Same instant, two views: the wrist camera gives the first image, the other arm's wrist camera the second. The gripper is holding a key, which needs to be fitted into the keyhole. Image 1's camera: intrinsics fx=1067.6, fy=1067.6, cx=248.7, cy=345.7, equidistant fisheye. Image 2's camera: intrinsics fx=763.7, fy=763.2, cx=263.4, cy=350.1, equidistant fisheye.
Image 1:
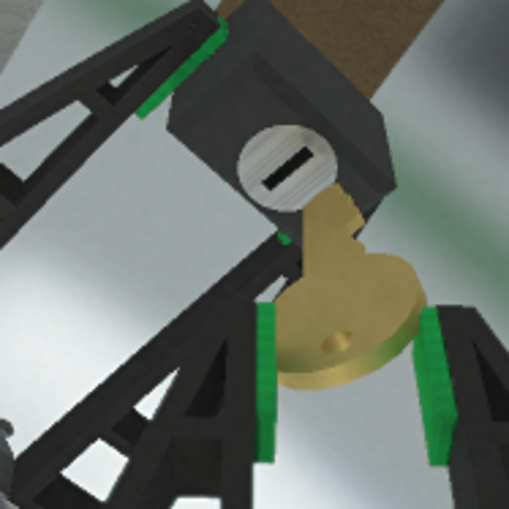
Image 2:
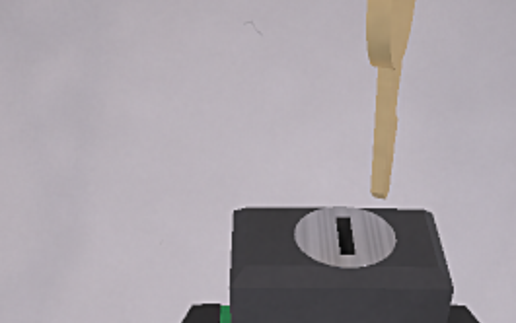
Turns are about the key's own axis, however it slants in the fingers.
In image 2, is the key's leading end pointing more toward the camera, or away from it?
Away
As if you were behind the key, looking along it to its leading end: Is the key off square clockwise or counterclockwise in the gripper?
Counterclockwise
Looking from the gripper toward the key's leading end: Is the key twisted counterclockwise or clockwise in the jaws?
Counterclockwise
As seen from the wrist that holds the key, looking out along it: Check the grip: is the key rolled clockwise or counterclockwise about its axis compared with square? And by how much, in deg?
26.8° counterclockwise
